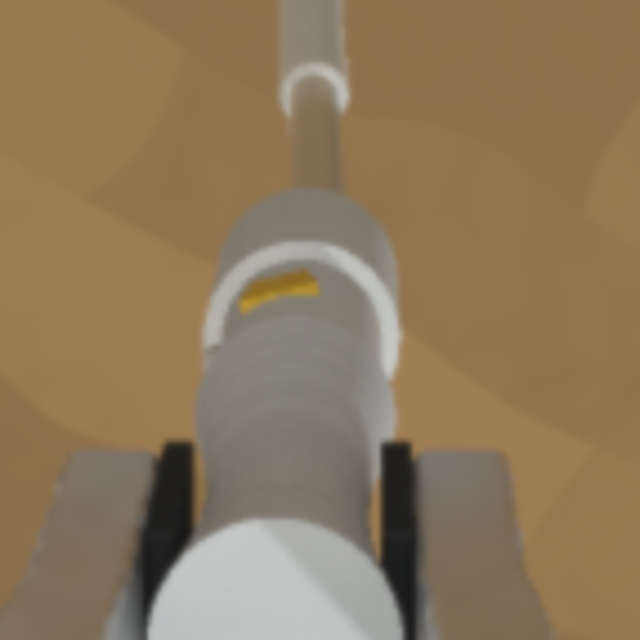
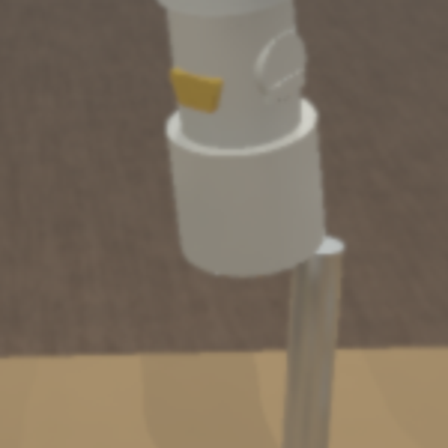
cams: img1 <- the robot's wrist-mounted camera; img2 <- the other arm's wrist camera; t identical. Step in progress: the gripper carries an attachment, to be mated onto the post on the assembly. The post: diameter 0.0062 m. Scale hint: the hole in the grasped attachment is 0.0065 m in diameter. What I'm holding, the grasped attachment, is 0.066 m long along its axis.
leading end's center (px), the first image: (307, 276)
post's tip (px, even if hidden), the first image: (323, 365)
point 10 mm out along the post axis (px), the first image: (325, 428)
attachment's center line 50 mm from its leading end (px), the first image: (285, 522)
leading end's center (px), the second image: (253, 240)
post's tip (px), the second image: (318, 244)
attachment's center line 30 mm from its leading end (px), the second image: (229, 5)
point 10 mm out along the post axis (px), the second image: (323, 168)
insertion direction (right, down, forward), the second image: [-0.07, 0.96, 0.27]
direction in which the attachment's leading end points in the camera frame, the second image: [0.07, 0.90, 0.43]
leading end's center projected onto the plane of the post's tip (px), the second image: (251, 267)
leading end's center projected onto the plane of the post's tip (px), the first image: (306, 257)

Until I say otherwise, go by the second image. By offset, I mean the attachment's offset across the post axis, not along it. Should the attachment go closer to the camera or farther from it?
Farther

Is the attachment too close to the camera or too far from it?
Too close

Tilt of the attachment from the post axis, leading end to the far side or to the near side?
far side

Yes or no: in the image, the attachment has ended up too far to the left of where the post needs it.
Yes

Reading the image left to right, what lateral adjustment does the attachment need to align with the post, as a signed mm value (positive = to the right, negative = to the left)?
+7.9 mm

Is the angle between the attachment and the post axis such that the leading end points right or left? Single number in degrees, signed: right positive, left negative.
7

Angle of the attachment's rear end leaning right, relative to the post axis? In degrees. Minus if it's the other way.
-7
